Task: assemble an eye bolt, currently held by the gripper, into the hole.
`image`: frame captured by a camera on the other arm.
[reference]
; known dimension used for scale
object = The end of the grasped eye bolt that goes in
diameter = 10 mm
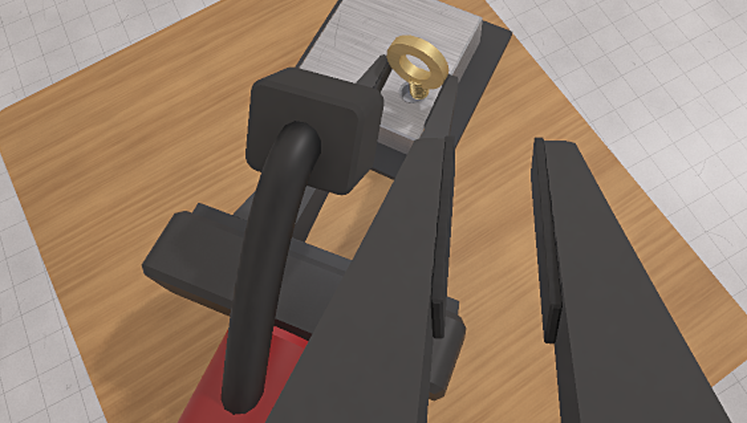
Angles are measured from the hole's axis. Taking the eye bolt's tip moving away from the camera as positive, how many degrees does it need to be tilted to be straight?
6°

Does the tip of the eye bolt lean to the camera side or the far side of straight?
It leans to the camera side, by 6°.

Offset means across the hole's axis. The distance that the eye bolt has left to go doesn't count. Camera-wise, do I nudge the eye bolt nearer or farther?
farther

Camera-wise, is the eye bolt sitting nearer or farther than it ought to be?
nearer

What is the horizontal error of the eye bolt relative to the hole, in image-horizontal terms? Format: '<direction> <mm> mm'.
right 4 mm

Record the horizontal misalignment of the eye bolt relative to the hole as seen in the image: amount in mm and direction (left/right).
4 mm right

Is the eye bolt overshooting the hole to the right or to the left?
right
